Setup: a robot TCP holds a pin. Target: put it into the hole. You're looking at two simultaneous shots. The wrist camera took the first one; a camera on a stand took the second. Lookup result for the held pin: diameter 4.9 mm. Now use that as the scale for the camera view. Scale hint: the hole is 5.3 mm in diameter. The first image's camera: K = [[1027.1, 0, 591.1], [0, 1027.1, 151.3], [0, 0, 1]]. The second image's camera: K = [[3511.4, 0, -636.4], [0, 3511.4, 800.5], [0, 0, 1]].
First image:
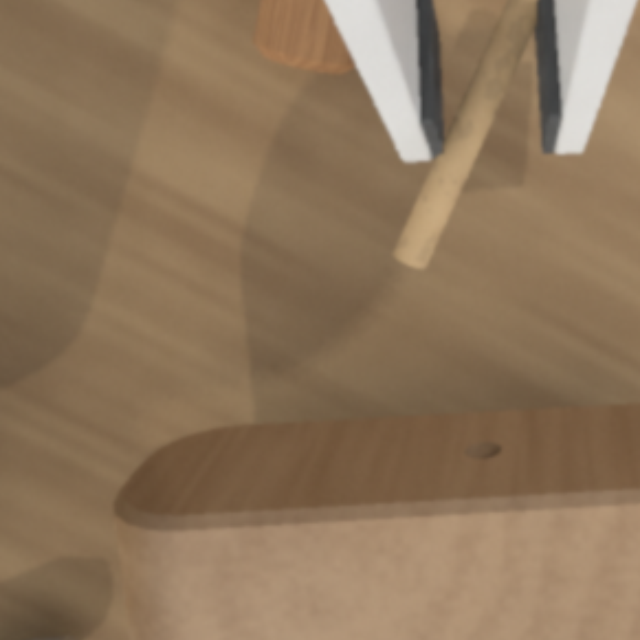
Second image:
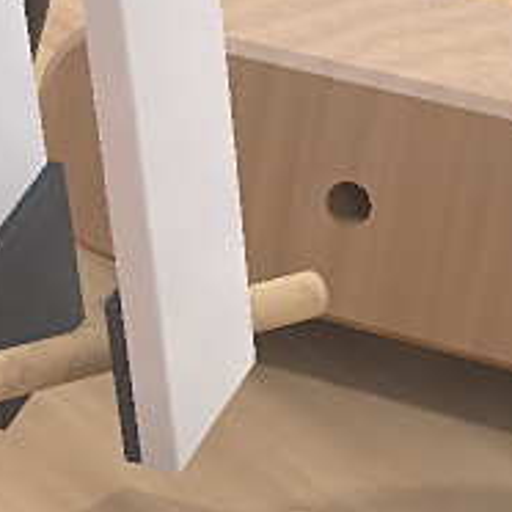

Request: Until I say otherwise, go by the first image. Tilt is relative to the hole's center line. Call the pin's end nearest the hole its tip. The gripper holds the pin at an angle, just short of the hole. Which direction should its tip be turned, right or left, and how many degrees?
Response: Right, 27 degrees
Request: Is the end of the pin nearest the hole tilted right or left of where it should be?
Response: left
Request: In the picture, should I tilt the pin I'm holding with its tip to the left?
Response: No
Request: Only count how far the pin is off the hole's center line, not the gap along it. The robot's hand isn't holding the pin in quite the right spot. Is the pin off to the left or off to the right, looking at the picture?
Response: It's off to the left.
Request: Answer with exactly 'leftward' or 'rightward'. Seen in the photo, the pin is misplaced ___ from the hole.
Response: leftward
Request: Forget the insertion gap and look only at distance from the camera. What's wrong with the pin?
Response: Too close to the camera.
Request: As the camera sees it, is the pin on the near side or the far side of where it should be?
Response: the near side
